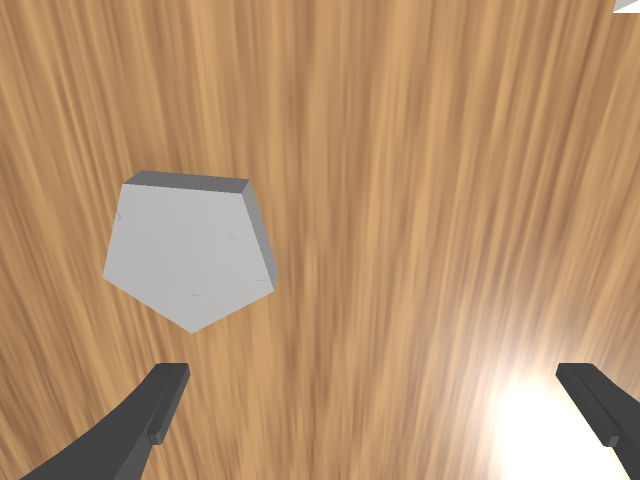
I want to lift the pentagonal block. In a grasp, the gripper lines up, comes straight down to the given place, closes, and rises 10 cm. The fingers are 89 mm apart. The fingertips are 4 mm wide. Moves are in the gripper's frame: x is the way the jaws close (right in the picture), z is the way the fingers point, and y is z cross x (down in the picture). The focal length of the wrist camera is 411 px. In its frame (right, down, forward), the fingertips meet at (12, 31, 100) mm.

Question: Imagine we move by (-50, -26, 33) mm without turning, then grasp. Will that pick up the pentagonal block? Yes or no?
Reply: Yes

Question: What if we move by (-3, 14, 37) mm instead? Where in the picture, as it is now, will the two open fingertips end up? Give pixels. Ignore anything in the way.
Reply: (220, 320) and (481, 319)
